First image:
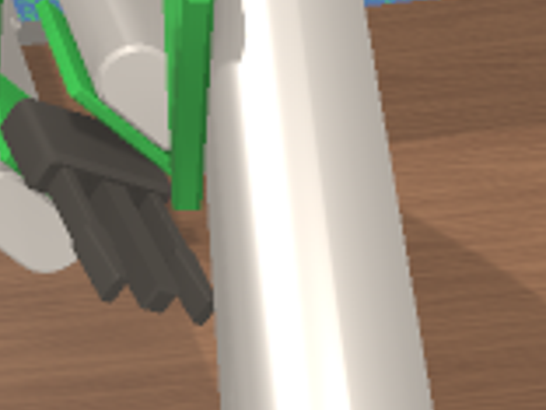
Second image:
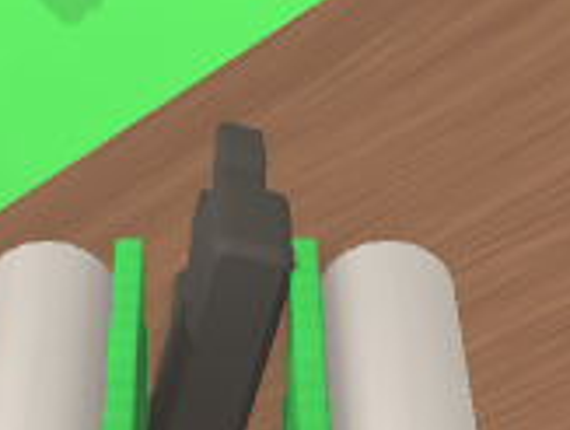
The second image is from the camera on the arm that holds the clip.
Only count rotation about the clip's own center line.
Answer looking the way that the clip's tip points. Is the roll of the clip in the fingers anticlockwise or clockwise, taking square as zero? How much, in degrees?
15° clockwise
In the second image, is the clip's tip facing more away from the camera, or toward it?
away
